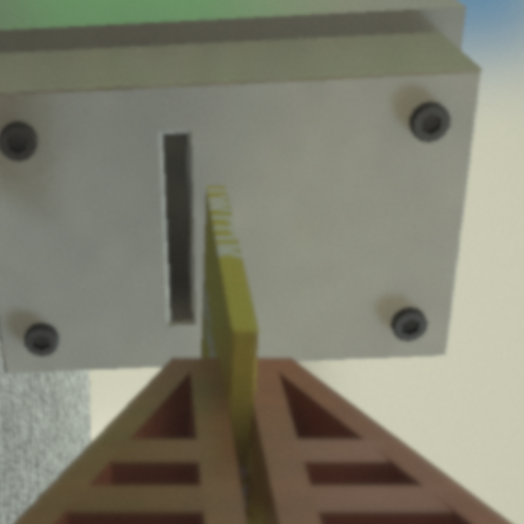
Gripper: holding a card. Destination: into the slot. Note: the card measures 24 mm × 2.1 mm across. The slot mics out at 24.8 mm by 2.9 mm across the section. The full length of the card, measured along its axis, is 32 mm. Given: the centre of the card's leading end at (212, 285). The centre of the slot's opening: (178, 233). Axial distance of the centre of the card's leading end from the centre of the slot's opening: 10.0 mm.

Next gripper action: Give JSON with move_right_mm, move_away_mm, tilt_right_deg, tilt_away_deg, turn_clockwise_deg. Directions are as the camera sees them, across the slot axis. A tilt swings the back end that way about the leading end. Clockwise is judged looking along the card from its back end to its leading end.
{"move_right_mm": -3.3, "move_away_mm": -2.2, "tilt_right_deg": -1, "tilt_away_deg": 1, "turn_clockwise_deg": -3}

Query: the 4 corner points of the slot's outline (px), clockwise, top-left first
(162, 135), (188, 133), (193, 322), (170, 323)

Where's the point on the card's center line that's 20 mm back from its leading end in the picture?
(226, 379)

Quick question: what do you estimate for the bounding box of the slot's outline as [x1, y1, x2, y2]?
[162, 133, 193, 323]

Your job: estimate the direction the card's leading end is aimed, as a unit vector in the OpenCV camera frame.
[-0.01, -0.48, 0.88]

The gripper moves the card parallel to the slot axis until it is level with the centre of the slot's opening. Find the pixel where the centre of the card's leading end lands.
(207, 247)

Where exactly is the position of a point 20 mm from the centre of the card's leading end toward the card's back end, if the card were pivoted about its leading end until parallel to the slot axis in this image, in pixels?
(224, 383)

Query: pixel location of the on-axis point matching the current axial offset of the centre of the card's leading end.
(181, 270)
